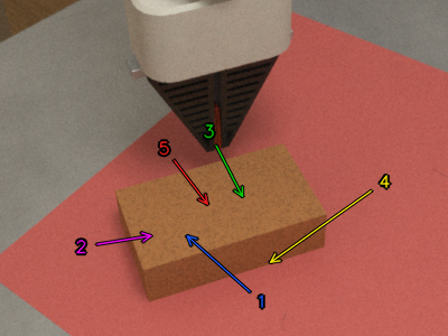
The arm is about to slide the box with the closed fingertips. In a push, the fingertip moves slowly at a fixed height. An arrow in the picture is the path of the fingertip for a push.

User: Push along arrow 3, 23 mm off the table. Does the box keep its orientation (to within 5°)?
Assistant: No
